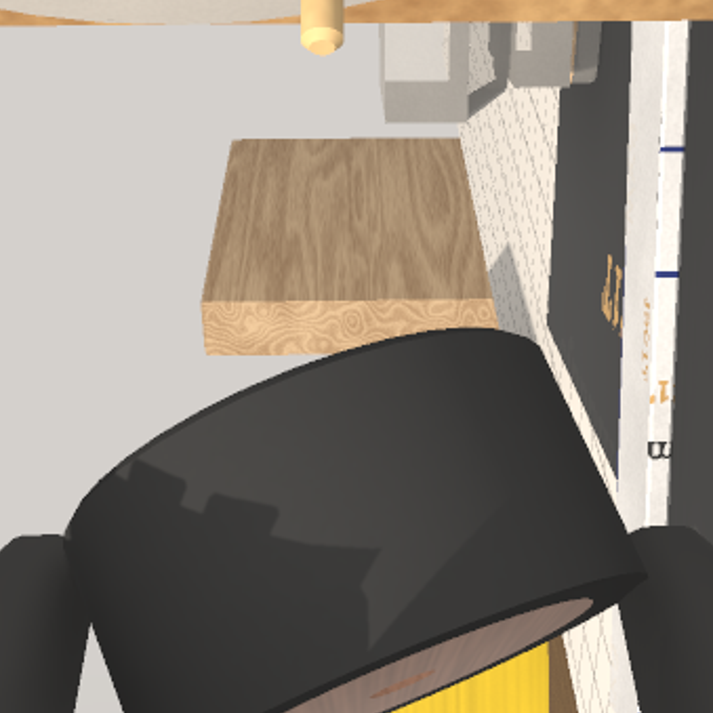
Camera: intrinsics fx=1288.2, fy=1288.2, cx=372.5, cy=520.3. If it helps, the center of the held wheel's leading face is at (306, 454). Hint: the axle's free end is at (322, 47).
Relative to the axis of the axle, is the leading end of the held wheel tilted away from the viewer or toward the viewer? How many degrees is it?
away, 1°
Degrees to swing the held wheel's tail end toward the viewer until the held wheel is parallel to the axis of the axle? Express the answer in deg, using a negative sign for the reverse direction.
-1
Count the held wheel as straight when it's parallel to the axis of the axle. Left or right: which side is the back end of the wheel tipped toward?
Right
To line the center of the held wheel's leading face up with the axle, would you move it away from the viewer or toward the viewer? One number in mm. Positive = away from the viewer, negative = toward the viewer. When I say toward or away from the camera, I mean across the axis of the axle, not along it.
0.8
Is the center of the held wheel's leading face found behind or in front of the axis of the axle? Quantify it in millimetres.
in front, 0.8 mm
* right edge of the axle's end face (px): (335, 48)
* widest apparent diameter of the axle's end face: 26 px
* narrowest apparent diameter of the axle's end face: 15 px
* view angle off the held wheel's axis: 73°
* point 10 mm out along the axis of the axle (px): (323, 154)
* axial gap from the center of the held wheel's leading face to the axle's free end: 36.1 mm
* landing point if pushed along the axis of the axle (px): (304, 41)
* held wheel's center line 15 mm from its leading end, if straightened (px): (307, 646)
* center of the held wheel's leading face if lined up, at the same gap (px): (325, 457)
